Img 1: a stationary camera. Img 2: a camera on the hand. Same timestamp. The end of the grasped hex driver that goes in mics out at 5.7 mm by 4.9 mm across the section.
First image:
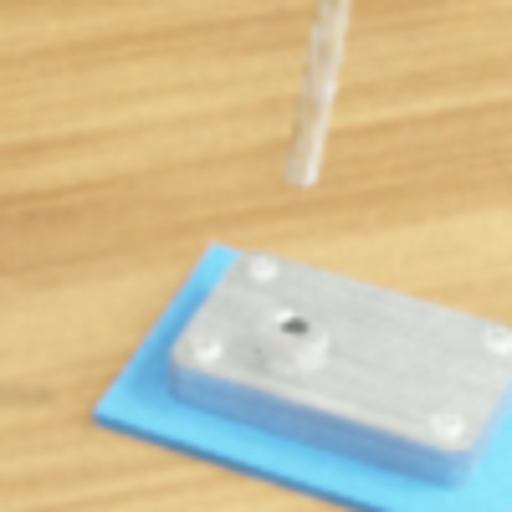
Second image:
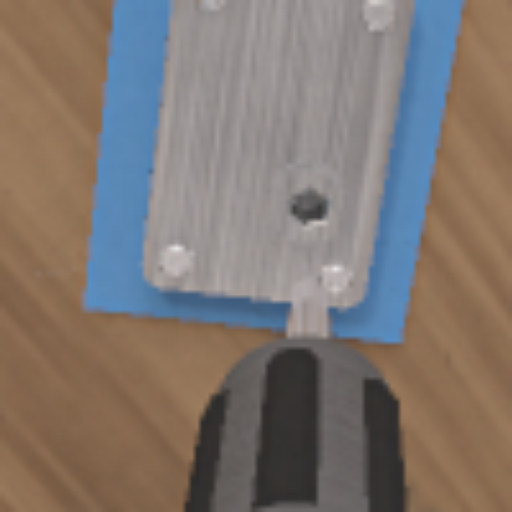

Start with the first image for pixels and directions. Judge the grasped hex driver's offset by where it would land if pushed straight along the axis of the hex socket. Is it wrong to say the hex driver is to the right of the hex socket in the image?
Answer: Yes
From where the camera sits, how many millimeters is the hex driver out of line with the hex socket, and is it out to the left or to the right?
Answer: 2 mm, to the left
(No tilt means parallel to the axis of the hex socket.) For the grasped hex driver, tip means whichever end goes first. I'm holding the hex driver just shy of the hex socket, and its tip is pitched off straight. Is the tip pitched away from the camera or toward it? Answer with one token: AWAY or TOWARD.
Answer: TOWARD
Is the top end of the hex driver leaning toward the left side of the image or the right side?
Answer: Right side
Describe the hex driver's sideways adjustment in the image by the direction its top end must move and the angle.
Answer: Left, 4°
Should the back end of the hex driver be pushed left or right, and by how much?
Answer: Left, 4°
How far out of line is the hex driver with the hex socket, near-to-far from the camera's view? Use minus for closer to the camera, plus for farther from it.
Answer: +2 mm
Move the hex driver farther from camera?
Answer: No
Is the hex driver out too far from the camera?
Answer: Yes
